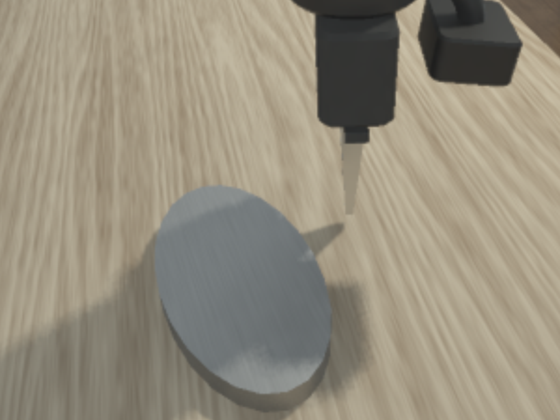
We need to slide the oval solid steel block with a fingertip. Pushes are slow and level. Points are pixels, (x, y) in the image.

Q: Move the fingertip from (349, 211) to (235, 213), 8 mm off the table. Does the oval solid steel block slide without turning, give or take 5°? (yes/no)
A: no
